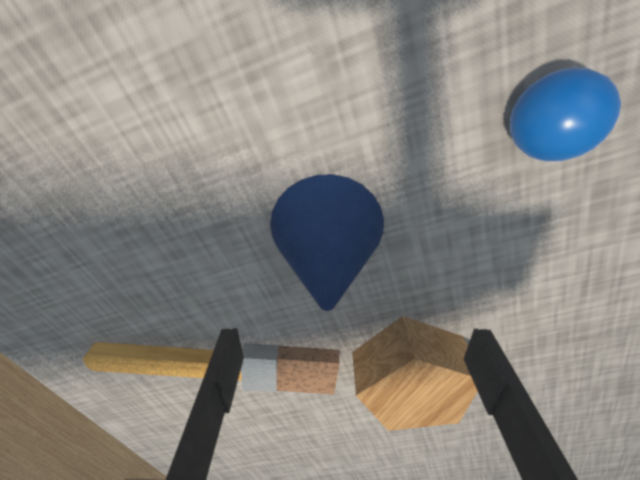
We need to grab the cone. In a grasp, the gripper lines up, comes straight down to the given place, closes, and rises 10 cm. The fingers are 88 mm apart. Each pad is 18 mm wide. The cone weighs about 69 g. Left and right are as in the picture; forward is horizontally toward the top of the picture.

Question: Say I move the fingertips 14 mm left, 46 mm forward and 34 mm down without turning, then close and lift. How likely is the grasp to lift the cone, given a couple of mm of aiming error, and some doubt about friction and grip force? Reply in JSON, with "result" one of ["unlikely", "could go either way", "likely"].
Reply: {"result": "unlikely"}
